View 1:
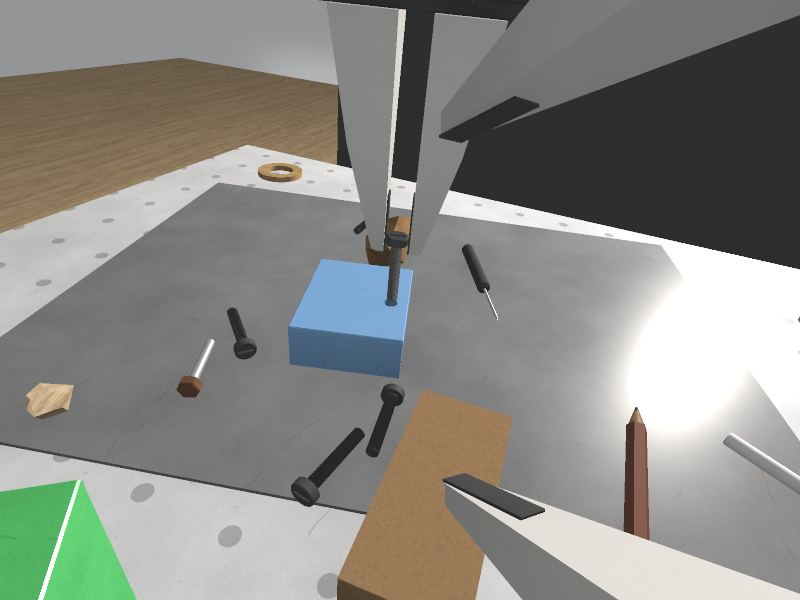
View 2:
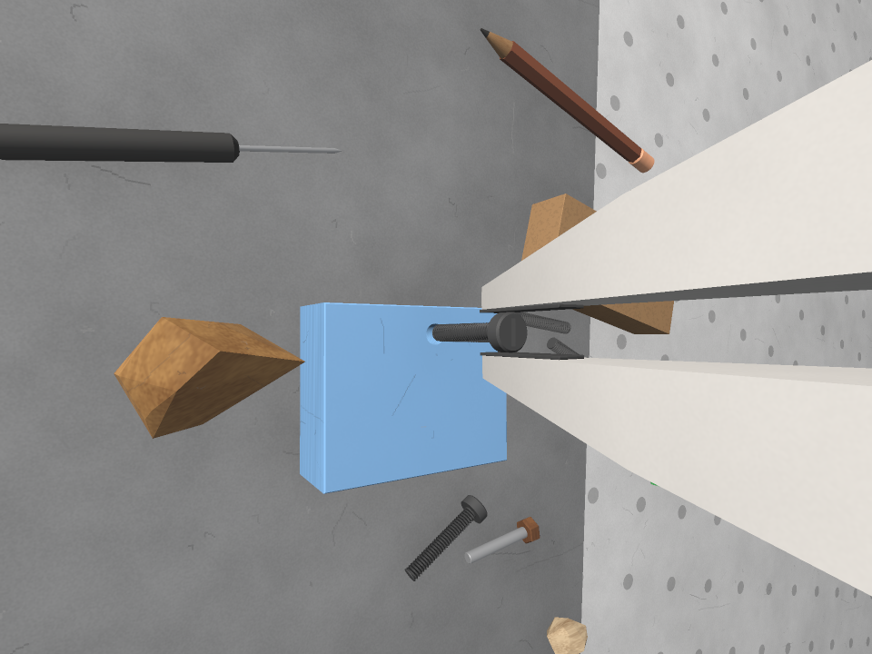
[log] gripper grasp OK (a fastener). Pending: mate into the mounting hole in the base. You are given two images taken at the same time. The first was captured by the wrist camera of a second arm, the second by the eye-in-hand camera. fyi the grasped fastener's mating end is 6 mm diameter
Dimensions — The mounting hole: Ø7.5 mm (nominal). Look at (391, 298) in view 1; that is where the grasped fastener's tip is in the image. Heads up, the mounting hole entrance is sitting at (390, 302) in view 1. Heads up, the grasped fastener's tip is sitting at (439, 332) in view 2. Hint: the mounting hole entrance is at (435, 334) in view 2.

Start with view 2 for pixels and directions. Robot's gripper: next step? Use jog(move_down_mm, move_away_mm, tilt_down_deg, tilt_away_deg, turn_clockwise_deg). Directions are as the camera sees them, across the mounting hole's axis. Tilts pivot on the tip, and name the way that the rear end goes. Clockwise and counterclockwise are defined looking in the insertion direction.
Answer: jog(0.5, 0.2, 0, 0, 0)
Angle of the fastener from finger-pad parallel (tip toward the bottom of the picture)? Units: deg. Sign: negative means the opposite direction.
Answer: -0.1
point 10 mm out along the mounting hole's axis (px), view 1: (392, 287)
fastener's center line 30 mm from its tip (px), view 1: (396, 250)
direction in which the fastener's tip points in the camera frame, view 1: [-0.09, 0.83, 0.55]
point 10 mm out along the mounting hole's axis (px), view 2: (451, 334)
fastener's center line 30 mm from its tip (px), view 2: (493, 332)
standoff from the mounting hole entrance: 2.7 mm
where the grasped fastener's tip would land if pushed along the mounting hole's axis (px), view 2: (434, 332)
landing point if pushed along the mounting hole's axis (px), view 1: (391, 302)
